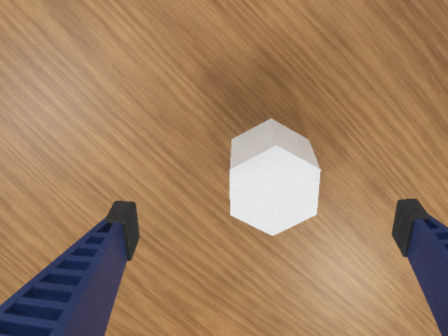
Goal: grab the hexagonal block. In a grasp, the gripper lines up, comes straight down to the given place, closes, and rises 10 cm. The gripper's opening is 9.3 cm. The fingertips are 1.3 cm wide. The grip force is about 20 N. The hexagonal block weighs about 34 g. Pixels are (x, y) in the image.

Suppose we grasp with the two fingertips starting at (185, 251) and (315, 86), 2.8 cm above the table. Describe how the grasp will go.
It's held firmly, and lifts cleanly.
